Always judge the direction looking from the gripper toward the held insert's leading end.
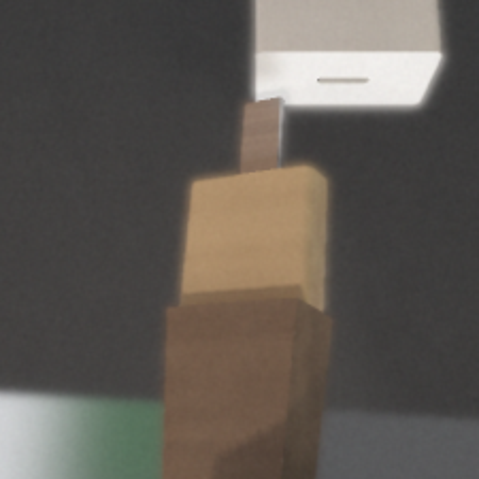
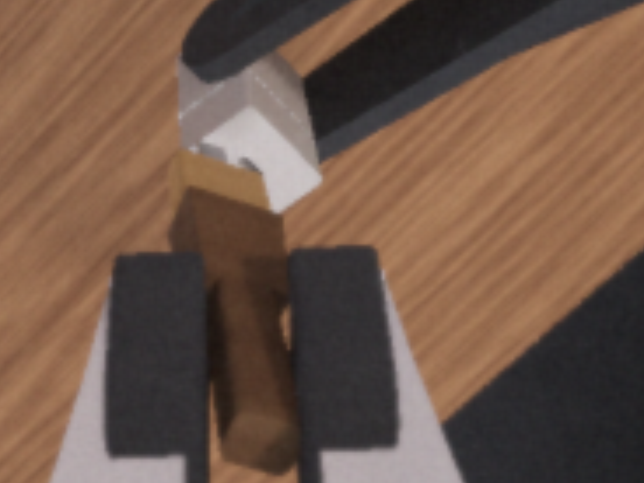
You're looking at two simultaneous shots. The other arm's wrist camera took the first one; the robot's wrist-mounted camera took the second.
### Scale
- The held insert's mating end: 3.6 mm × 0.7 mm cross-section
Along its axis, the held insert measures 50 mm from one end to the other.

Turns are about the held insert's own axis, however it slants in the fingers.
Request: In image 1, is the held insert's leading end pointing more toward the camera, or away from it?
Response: away
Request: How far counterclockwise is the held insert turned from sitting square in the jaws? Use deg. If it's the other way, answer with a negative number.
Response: -24
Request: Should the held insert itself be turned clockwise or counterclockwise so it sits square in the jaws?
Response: counterclockwise
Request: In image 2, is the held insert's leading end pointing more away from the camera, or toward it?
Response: away
